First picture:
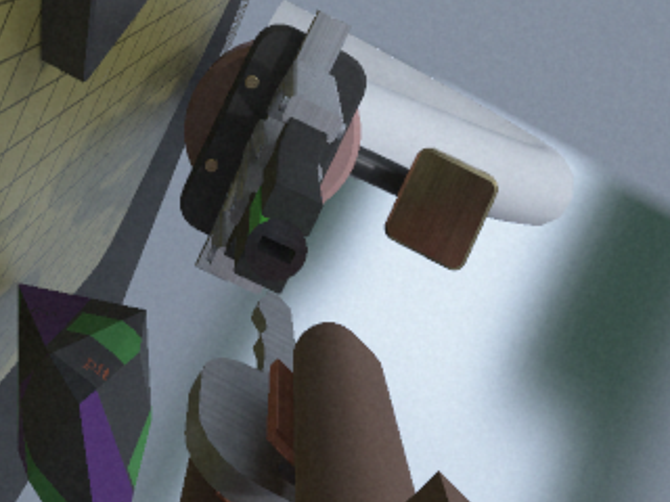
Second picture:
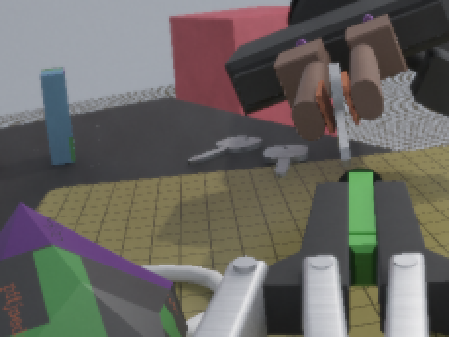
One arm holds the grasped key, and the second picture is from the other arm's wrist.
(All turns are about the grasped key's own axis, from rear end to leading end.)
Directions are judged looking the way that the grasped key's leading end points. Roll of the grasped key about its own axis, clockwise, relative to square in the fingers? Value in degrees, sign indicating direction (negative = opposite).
-14
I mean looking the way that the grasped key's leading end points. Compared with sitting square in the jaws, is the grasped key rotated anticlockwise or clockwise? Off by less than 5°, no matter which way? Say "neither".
Anticlockwise
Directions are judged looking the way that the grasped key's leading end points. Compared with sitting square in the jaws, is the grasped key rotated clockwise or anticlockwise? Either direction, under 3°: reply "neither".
Anticlockwise
